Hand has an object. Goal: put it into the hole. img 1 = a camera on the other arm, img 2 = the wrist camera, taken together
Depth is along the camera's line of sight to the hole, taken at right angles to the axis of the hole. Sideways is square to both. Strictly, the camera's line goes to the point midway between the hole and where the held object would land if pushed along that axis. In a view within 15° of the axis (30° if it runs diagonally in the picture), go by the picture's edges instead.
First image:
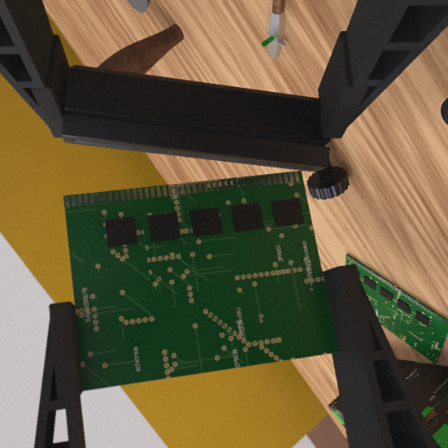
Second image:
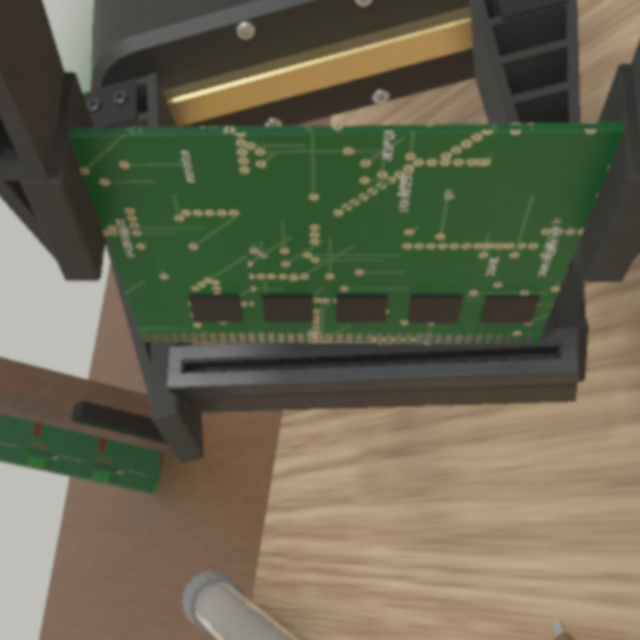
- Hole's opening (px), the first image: (196, 155)
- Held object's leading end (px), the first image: (185, 183)
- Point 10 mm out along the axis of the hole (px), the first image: (194, 184)
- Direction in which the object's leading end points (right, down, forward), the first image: [-0.14, -0.97, 0.19]
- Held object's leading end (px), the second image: (336, 340)
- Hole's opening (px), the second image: (360, 358)
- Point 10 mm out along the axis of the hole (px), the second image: (351, 343)
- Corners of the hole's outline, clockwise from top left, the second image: (188, 361), (552, 345), (552, 355), (187, 371)
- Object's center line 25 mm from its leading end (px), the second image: (338, 271)
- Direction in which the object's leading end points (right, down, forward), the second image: [0.06, 0.34, 0.94]
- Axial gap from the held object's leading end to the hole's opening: 10.1 mm
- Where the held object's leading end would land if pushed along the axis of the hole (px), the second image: (346, 355)
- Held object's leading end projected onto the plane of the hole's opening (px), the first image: (187, 153)
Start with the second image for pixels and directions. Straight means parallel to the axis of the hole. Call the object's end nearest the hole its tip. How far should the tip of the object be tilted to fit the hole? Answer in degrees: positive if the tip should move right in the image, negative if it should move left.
+16°
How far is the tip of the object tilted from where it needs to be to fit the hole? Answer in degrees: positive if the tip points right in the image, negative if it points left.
-16°
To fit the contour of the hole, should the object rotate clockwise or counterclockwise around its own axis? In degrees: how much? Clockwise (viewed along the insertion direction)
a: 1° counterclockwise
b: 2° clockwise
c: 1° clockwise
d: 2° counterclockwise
b
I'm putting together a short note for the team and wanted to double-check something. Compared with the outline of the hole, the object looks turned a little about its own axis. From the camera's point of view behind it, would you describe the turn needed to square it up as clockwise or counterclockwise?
Clockwise
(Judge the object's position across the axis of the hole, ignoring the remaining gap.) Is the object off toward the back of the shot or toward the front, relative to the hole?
Toward the back
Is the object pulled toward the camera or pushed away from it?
pushed
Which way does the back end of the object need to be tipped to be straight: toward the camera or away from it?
The back end needs to be tipped toward the camera.
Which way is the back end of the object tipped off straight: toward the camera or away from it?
The back end is tipped away from the camera.
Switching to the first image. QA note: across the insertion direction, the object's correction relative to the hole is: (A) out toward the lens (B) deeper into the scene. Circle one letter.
B
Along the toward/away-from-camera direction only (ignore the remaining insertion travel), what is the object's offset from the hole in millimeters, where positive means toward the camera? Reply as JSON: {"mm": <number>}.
{"mm": 1.5}
